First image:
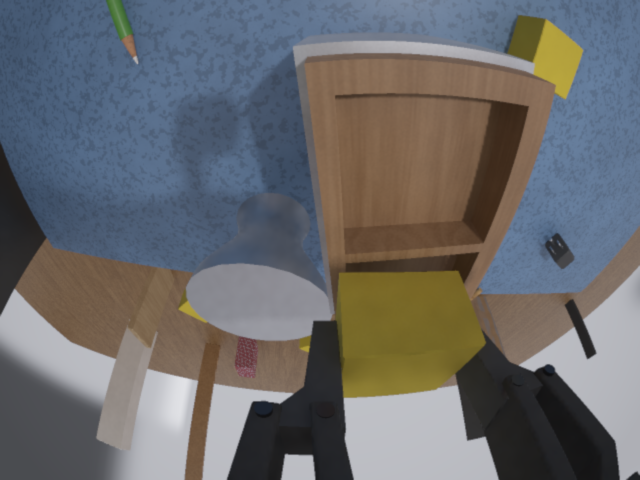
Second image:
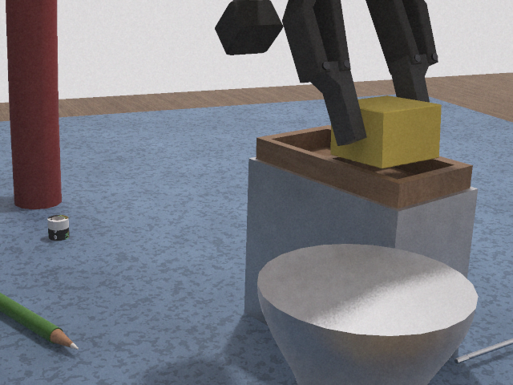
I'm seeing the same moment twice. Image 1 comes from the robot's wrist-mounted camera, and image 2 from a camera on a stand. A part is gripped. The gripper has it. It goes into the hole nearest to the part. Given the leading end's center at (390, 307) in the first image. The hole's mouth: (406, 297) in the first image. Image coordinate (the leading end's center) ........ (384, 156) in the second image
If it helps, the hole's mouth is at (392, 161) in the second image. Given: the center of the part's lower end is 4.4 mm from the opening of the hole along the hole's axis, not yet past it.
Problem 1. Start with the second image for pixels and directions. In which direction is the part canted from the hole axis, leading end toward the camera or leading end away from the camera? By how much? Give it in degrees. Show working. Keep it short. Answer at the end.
If it were straight, the part would be seen about 75° from end-on
It's seen about 77° from end-on
Its rear end leans 77 - 75 = 2° away from the camera, so its leading end points toward the camera
Answer: toward, 2°
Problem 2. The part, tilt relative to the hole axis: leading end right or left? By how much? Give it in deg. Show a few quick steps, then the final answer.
Leading end at (384, 156)
30 mm back along its center line: (385, 106)
If it were straight, that would be at (388, 107)
The difference has a component of 2.7 px left
At about 1.71 px/mm, that's 2.7 / 1.71 = 1.6 mm
Its rear end leans asin(1.6 / 30) = 3° that way, so its leading end points right
Answer: right, 3°
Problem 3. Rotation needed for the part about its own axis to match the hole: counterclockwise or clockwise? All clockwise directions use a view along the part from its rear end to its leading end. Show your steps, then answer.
Across its leading end, its midline runs from (356, 161) to (410, 151)
Matched to the hole, that would run from (358, 162) to (408, 151)
So it's rolled about 6° clockwise
Answer: counterclockwise
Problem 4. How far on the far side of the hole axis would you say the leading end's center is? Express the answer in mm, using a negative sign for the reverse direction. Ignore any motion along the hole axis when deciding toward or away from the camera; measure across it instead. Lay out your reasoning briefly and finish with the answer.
The second image: leading end at (384, 156), hole at (392, 161)
The first image: leading end at (390, 307), hole at (406, 297)
Let g be the gap along the axis, d the offset away from the second image's camera, and s the offset to the right in the second image
s ≈ -5.5 mm
In the second image it looks 2.7 mm out along the axis: 0.96 g + 0.26 d = 2.7
In the first image it looks -7.7 mm across the axis (right is positive): 0.91 d + 0.41 s = -7.7
Solving: g = 4.4 mm, d = -6.0 mm
Answer: -6.0
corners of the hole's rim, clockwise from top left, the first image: (345, 263), (479, 251), (445, 318), (347, 328)
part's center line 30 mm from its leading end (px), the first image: (401, 373)
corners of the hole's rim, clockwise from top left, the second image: (331, 158), (389, 146), (454, 165), (397, 179)
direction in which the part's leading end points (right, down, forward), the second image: [0.01, 0.96, 0.26]
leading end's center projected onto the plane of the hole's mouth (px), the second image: (383, 163)
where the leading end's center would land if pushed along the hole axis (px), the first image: (388, 298)
